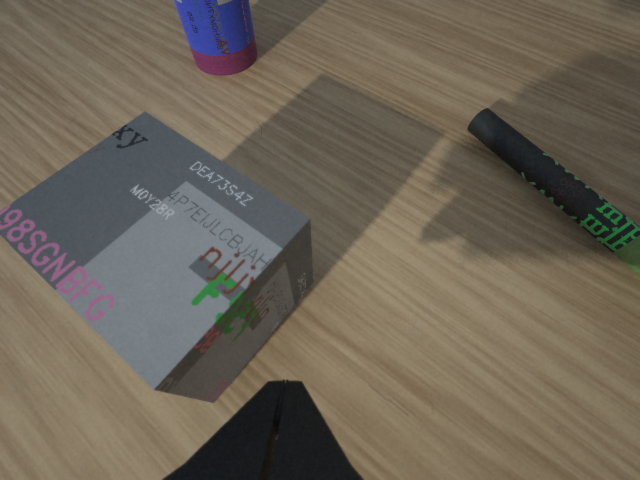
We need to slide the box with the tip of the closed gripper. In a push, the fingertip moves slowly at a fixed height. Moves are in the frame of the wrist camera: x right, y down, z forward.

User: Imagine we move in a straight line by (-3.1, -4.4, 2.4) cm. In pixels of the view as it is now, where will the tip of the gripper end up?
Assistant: (204, 235)

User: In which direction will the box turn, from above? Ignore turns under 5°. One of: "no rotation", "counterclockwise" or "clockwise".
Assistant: counterclockwise

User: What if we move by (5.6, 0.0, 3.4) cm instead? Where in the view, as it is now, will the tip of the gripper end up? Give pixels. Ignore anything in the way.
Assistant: (438, 348)

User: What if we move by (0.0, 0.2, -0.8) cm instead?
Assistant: (282, 406)

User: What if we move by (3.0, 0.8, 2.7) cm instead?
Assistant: (373, 376)

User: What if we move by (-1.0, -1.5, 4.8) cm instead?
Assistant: (274, 303)

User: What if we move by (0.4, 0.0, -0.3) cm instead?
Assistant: (300, 391)

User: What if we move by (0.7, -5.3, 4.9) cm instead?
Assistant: (313, 215)
